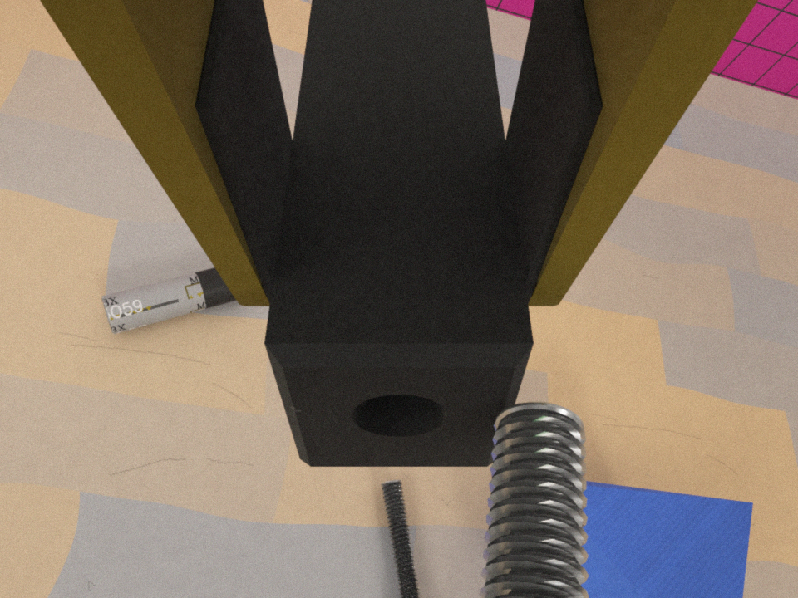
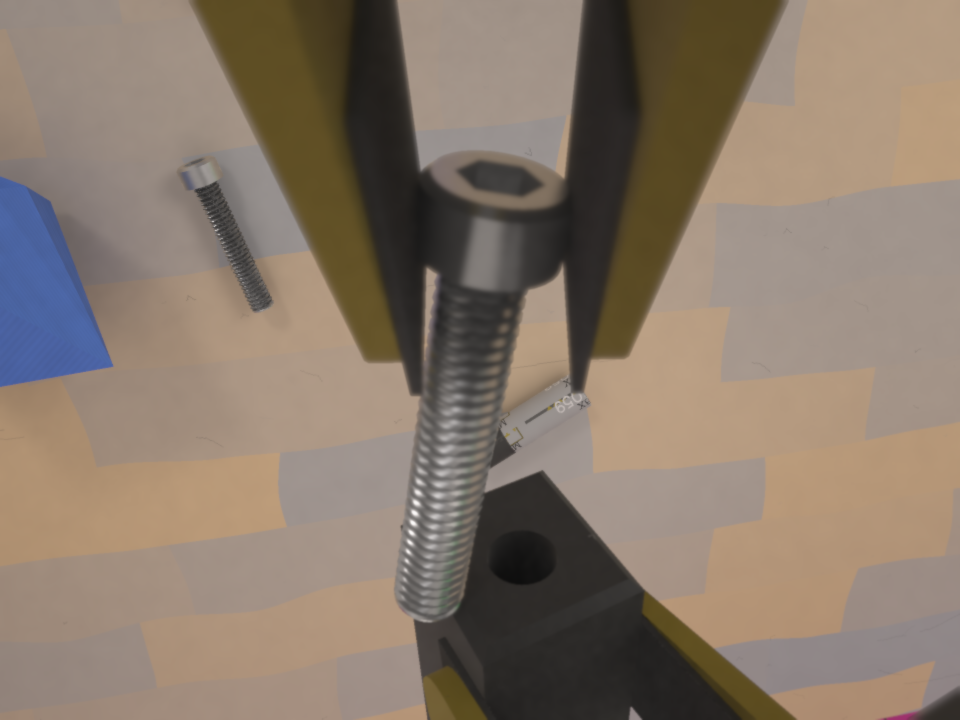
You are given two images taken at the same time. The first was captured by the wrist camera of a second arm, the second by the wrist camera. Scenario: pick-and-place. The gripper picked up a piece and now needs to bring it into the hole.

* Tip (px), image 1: (539, 423)
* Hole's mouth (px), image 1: (399, 416)
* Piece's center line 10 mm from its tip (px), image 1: (535, 533)
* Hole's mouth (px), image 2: (522, 556)
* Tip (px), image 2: (427, 594)
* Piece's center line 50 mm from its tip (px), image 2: (499, 183)
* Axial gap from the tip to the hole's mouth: 1 mm
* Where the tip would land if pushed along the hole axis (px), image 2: (428, 599)
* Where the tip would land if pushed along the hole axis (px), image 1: (538, 415)
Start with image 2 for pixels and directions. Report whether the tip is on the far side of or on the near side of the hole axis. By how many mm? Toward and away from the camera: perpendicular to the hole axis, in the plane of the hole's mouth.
Near side, 5 mm
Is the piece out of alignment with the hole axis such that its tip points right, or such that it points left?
Left
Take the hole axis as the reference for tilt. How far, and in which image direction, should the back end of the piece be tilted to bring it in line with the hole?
11° to the left
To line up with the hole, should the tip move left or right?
Right
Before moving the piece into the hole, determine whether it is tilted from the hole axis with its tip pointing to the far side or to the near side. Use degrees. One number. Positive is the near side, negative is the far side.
-1
